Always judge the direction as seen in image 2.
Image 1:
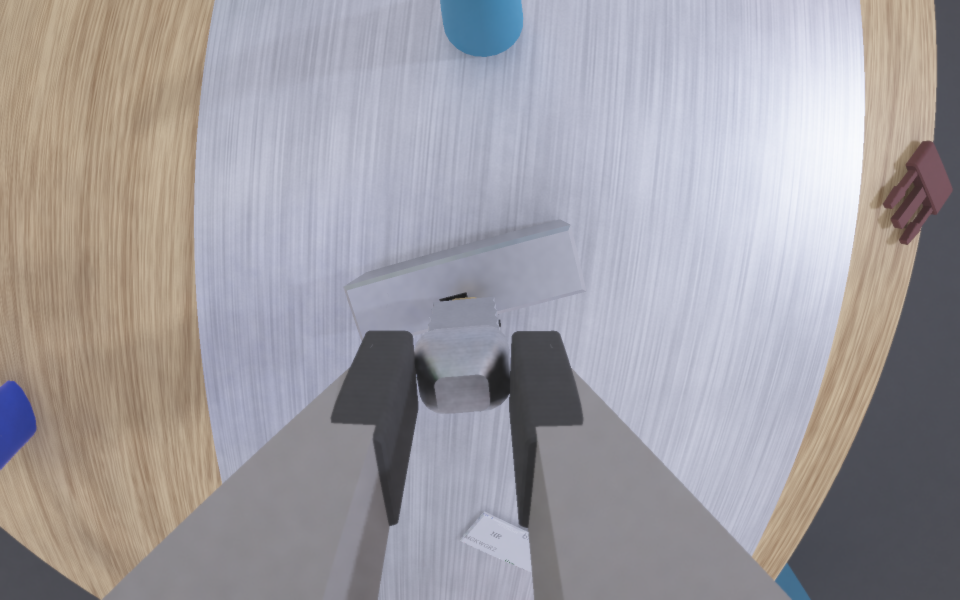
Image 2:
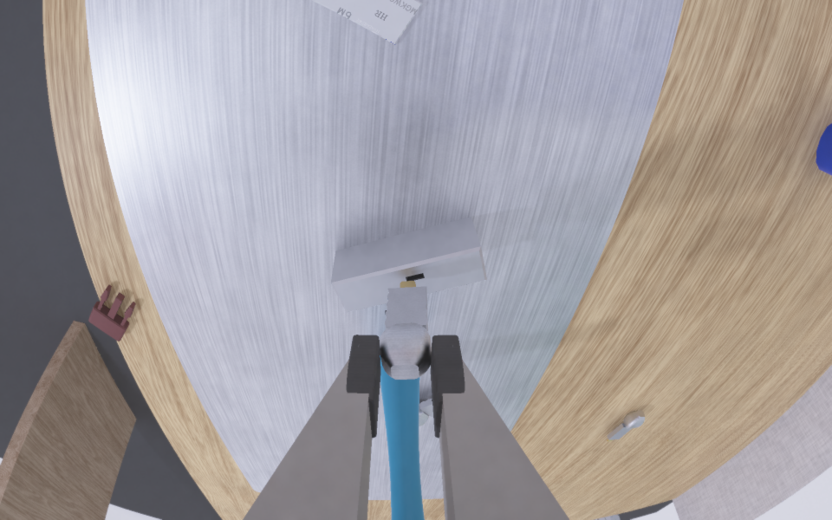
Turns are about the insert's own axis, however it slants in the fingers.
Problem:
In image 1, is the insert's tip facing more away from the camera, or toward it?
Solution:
Away

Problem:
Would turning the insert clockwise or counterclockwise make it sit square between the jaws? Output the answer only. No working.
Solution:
Clockwise
